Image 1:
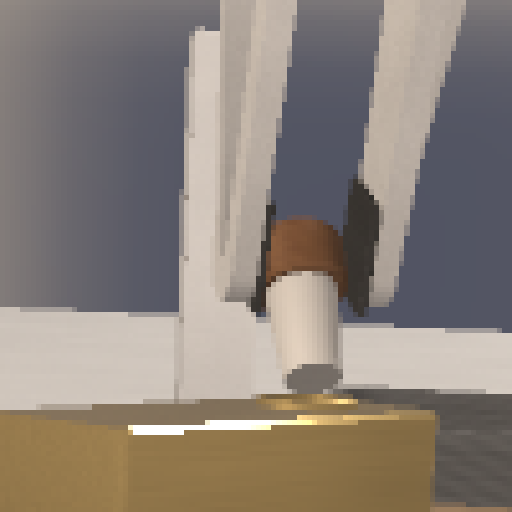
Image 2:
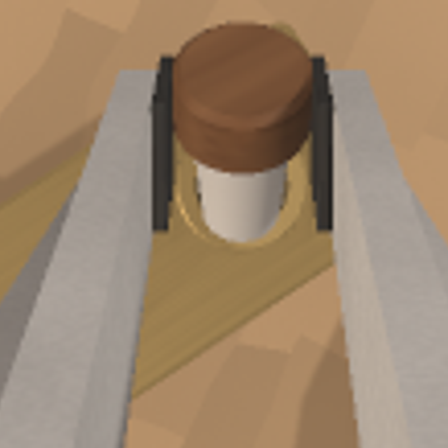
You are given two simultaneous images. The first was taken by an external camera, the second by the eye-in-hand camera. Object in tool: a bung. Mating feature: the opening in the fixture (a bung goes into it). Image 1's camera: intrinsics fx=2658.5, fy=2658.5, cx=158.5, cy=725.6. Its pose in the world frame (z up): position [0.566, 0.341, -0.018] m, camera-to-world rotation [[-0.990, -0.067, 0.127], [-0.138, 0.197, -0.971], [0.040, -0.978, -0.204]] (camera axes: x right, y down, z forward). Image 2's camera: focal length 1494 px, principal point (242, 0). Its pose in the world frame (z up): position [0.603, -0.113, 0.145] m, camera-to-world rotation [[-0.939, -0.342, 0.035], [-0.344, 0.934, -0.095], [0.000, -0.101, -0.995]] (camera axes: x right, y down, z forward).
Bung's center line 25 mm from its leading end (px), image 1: (296, 256)
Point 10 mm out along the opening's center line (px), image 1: (310, 337)
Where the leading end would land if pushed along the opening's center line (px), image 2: (241, 209)
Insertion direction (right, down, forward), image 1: [-0.04, 0.98, 0.20]

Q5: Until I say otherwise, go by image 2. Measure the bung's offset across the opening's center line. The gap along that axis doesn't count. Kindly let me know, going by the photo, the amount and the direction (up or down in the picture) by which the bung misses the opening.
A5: Down, 3.1 mm

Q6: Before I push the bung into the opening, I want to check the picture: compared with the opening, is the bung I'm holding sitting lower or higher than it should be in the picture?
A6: lower
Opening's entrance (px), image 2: (242, 185)
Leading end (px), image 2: (241, 210)
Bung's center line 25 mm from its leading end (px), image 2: (242, 83)

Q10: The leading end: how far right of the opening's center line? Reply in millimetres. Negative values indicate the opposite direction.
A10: -0.1

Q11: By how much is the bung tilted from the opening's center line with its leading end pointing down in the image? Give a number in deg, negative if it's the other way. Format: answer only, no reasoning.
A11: +38

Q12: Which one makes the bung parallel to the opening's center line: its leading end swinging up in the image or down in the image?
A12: Up
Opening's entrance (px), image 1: (307, 397)
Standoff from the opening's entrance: 3.4 mm
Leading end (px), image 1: (313, 379)
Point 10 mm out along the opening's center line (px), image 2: (242, 187)
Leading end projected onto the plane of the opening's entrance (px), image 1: (312, 399)
